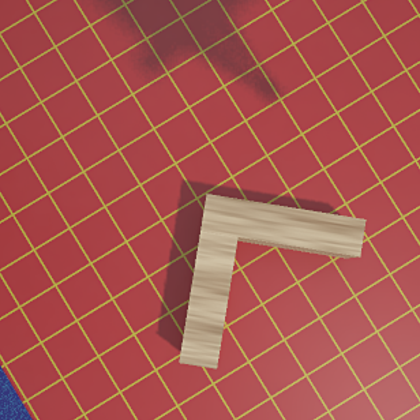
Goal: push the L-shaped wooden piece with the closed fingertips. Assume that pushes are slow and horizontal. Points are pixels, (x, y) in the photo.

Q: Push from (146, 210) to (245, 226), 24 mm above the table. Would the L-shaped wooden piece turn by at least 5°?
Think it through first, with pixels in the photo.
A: In the photo, it goes mostly right.
The center of mass is at (248, 259).
The push's line passes above the center of mass.
Pushing right, above the center of mass, turns it clockwise.
Answer: Yes
